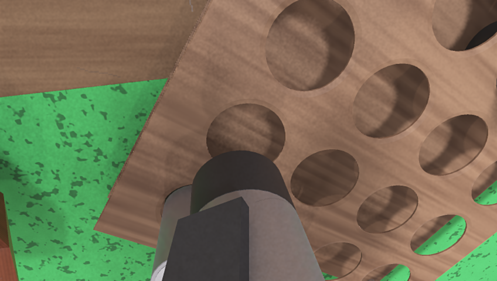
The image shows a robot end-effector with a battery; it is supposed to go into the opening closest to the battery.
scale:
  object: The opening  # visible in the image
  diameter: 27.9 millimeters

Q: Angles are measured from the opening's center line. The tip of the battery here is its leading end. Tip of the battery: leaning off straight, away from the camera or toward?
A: Away
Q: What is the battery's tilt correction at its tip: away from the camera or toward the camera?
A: The tip needs 1.9° toward the camera.
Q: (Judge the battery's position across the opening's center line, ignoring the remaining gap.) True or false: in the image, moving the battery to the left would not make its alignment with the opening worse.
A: False
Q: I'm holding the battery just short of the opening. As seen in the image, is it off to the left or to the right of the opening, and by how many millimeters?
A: To the left, 6 mm
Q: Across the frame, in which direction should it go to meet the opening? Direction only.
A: right
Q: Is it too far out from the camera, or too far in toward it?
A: Too far out from the camera, 2 mm.
